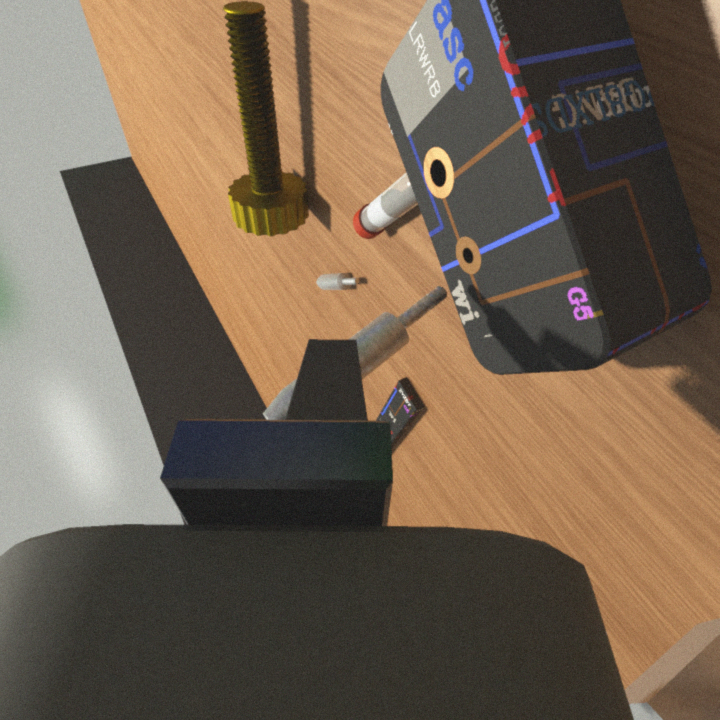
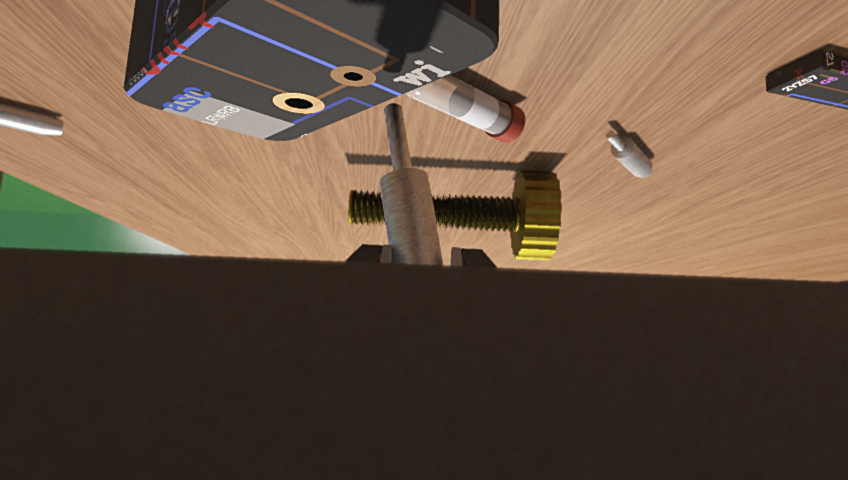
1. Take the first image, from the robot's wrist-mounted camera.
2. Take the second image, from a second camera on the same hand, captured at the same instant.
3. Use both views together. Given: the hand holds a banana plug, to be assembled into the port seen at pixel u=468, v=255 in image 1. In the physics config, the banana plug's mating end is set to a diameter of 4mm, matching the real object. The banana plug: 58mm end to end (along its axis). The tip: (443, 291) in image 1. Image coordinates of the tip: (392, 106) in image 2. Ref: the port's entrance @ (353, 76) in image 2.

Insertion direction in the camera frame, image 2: [0.04, -0.98, 0.17]
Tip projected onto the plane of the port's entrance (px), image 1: (462, 283)
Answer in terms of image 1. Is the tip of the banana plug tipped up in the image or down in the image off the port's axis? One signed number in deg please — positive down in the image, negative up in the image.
-15
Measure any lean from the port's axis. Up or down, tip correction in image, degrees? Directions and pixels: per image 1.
Down 15°
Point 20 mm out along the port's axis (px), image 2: (347, 162)
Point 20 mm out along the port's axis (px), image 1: (405, 278)
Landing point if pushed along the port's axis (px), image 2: (394, 77)
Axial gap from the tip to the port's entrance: 6.8 mm
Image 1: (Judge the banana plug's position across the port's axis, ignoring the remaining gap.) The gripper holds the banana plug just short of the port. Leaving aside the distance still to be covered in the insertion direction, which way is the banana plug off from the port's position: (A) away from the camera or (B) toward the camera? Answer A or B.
A
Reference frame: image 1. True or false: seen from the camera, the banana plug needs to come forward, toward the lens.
True
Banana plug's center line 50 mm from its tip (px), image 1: (299, 402)
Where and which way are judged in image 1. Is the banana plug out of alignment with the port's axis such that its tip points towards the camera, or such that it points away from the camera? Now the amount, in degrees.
Towards, 1°
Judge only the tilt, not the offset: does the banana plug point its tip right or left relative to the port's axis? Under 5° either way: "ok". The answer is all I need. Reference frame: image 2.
Left
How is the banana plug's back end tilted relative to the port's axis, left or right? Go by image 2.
Right
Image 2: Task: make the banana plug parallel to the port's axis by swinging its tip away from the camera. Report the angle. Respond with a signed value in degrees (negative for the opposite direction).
-11
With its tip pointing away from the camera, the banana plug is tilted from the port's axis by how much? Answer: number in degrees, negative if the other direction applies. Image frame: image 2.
11
